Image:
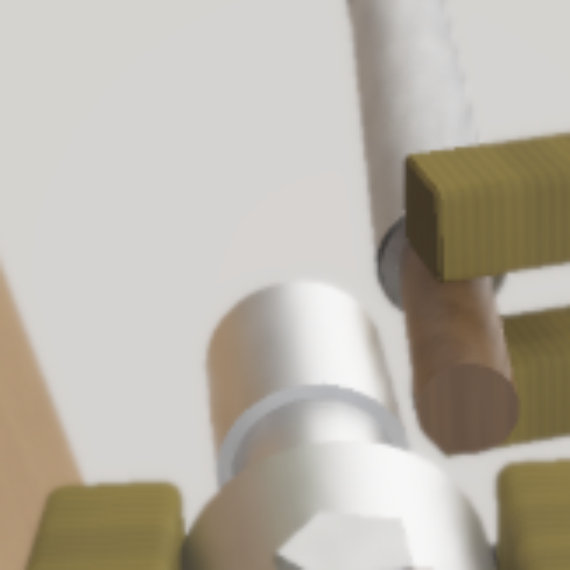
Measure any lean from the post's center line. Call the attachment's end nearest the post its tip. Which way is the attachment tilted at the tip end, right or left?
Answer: Left
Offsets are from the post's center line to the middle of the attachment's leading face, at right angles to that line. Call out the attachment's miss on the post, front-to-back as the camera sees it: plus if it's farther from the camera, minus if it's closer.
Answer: -10.4 mm
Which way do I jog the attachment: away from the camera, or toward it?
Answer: away
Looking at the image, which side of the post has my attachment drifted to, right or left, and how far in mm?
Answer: Left, 15.3 mm
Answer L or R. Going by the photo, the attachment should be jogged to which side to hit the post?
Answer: R
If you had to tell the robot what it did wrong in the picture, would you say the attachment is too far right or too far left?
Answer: I'd say it's too far left.
